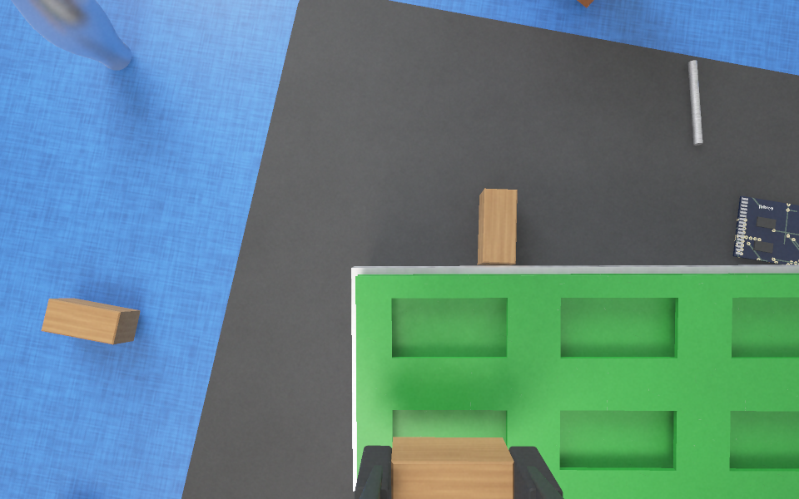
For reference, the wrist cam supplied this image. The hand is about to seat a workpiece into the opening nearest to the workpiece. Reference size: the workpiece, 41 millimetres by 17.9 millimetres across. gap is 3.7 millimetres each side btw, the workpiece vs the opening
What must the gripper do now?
It's lined up and straight, so slide it straight in.

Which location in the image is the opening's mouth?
[449, 439]

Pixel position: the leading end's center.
[447, 460]

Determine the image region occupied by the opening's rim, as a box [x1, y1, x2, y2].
[392, 409, 507, 469]

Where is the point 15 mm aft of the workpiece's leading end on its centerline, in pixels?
[451, 480]

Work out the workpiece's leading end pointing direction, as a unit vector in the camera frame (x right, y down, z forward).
[0.02, -0.02, 1.00]

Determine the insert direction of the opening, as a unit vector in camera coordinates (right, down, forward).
[0.02, -0.03, 1.00]

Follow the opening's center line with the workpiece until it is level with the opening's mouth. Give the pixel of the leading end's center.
[443, 435]

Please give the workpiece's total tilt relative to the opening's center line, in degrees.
0
